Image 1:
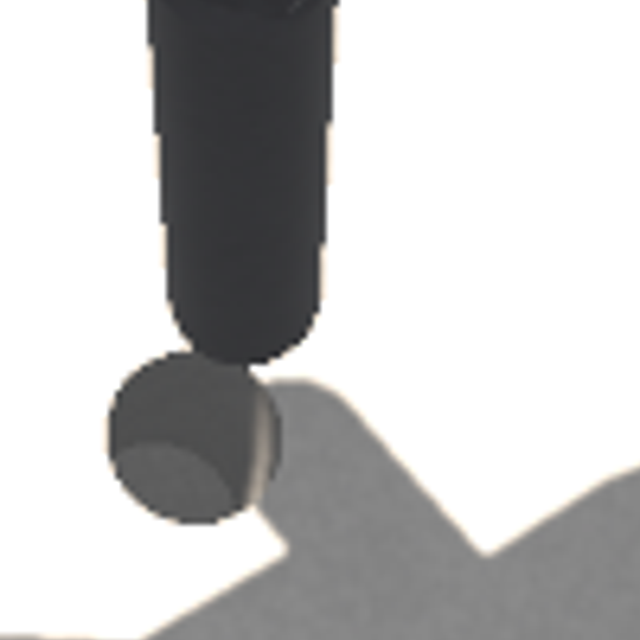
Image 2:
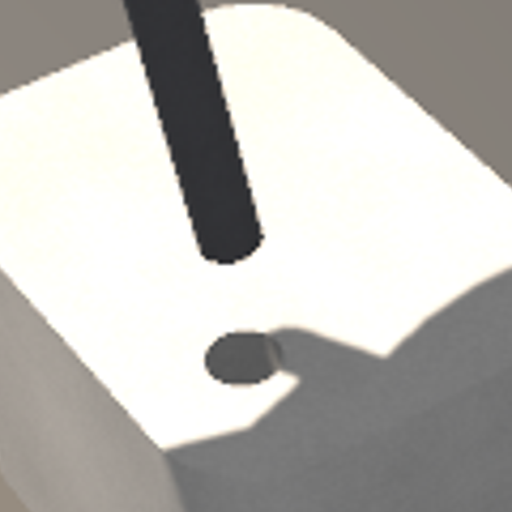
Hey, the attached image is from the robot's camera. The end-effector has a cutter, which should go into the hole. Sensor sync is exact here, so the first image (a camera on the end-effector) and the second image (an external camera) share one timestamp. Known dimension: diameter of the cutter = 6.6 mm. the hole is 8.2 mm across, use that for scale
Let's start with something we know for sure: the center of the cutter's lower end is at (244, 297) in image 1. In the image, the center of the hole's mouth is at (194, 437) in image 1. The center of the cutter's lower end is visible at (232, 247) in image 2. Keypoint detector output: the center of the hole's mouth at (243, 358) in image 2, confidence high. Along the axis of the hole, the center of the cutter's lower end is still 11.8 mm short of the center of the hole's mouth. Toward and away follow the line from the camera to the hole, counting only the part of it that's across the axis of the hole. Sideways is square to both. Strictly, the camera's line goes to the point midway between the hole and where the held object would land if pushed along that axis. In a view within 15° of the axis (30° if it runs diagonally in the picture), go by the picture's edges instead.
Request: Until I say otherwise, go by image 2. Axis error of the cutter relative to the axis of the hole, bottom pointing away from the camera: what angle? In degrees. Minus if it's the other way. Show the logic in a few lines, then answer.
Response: Bottom at (232, 247)
20 mm back along its center line: (183, 78)
If it were straight, that would be at (213, 80)
The difference has a component of 6.8 px further from the camera
At about 6.71 px/mm, that's 6.8 / 6.71 = 1.0 mm
Its upper end leans asin(1.0 / 20) = 3° that way, so its bottom points nearer to the camera
So: -3
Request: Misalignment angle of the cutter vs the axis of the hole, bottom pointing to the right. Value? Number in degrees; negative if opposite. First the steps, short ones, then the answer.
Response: Bottom at (232, 247)
20 mm back along its center line: (183, 78)
If it were straight, that would be at (213, 80)
The difference has a component of 29.4 px to the left
At about 10.88 px/mm, that's 29.4 / 10.88 = 2.7 mm
Its upper end leans asin(2.7 / 20) = 8° that way, so its bottom points to the right
So: 8
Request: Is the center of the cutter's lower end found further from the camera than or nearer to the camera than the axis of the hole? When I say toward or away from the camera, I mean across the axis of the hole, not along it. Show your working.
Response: Image 2: bottom at (232, 247), hole at (243, 358)
Image 1: bottom at (244, 297), hole at (194, 437)
Let g be the gap along the axis, d the offset away from image 2's camera, and s the offset to the right in image 2
s ≈ 0.1 mm
In image 2 it looks 10.9 mm out along the axis: 0.73 g + 0.69 d = 10.9
In image 1 it looks 6.2 mm out along the axis: 0.25 g + 0.95 d + 0.16 s = 6.2
Solving: g = 11.7 mm, d = 3.4 mm
So: Further
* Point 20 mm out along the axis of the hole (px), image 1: (245, 321)
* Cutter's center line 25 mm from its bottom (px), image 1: (242, 49)
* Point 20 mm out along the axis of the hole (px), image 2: (226, 204)
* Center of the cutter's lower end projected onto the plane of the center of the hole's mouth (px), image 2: (242, 335)
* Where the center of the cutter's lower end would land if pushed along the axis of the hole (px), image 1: (214, 367)
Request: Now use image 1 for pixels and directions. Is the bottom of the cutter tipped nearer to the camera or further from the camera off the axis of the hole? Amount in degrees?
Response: Nearer, 2°
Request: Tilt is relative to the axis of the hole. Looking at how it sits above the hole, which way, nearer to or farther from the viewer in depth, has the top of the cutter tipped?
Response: Away from the viewer
